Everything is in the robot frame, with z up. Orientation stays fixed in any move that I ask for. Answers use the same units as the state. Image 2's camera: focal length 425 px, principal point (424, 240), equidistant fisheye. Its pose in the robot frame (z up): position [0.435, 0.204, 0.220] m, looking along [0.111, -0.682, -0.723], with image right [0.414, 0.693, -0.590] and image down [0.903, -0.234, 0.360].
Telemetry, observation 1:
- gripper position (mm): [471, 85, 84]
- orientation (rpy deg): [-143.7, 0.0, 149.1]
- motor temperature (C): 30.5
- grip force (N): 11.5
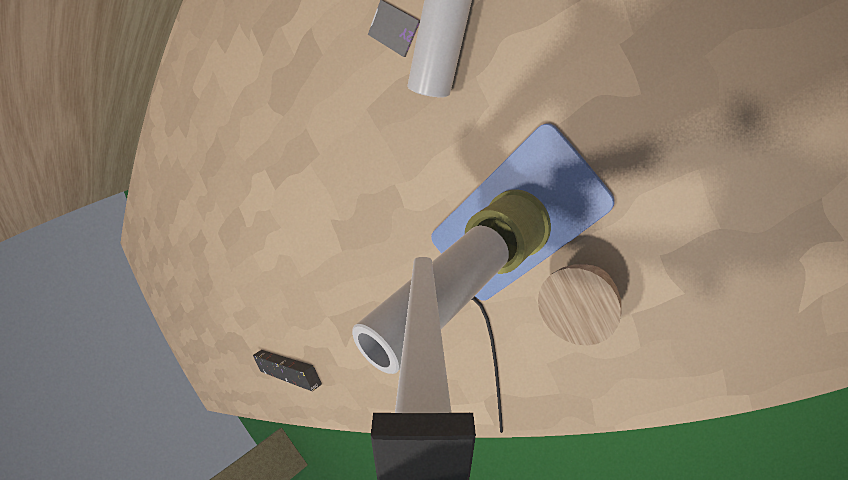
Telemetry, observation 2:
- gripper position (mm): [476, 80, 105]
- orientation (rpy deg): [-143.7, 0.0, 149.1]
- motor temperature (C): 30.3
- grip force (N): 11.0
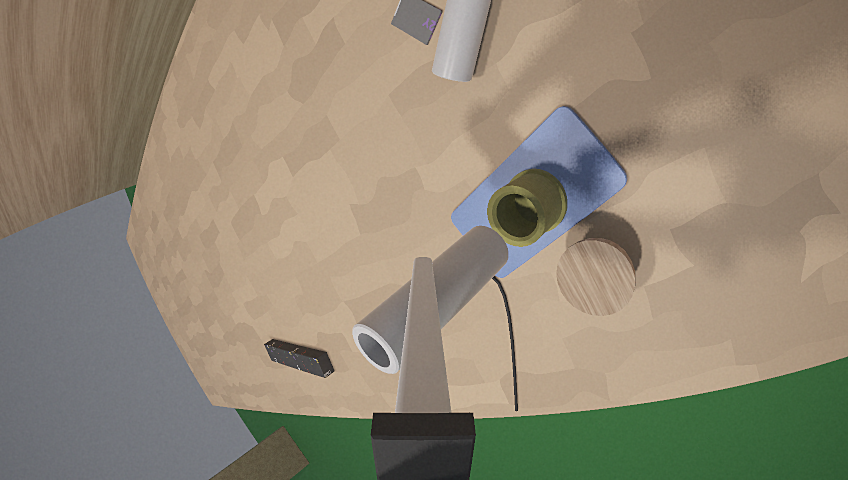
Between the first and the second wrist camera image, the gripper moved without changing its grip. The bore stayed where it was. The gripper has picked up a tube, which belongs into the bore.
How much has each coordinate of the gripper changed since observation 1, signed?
[5, -5, 21]
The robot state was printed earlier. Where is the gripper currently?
[476, 80, 105]
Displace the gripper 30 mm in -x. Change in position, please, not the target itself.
[-30, 0, 0]
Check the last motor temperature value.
30.3 C
